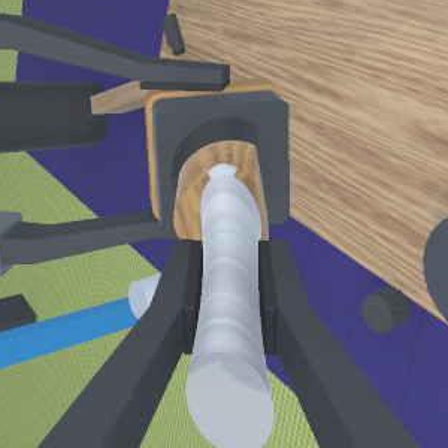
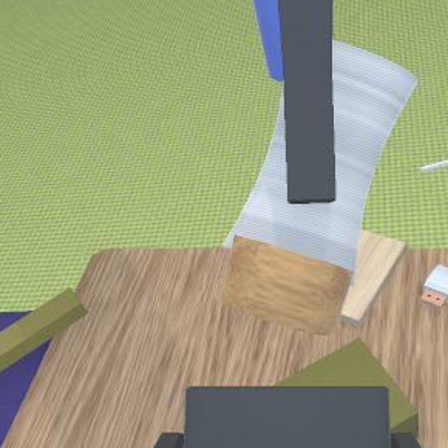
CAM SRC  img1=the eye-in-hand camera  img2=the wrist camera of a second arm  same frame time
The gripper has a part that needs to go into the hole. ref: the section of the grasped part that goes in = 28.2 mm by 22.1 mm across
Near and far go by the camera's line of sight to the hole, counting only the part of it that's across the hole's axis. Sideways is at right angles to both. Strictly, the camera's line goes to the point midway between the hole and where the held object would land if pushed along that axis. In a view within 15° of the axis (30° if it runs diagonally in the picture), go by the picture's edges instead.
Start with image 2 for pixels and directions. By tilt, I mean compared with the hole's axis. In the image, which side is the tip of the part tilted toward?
Left
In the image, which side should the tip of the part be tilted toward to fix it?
Right
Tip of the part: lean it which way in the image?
Right
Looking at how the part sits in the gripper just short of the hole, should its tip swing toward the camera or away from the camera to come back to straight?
Its tip should swing 13° toward the camera.
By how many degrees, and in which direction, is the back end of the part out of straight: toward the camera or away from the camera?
13°, toward the camera
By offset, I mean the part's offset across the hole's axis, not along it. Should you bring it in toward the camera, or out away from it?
Out away from it
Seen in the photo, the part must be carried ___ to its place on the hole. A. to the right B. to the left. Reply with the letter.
A
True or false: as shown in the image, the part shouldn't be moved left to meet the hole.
True
